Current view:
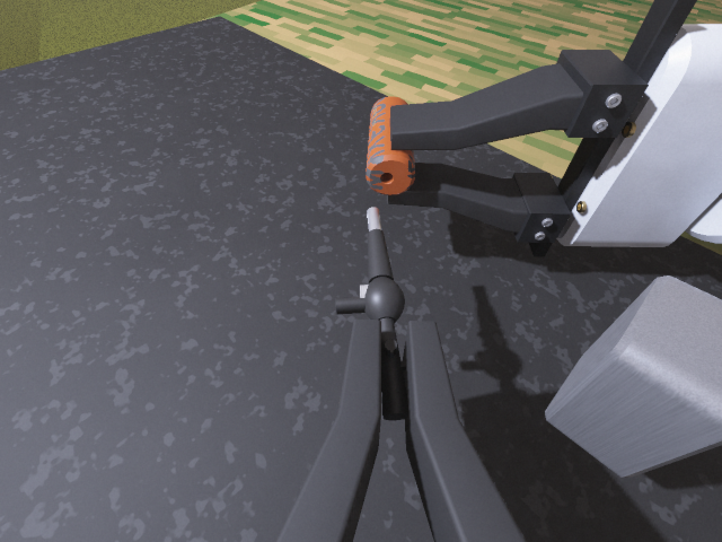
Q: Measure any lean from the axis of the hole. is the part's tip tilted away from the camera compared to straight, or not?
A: no

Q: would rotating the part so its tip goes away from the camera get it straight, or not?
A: yes

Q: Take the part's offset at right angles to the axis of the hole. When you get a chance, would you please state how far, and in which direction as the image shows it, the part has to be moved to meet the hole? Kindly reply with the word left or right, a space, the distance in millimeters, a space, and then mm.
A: right 5 mm

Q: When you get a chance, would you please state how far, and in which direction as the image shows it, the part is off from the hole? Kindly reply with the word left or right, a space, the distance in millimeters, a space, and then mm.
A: left 5 mm

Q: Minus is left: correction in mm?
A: 5 mm

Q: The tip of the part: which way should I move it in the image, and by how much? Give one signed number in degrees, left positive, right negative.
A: -7°

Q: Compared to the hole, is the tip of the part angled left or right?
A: Left.

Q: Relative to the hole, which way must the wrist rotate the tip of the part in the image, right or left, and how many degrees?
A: Right, 7 degrees
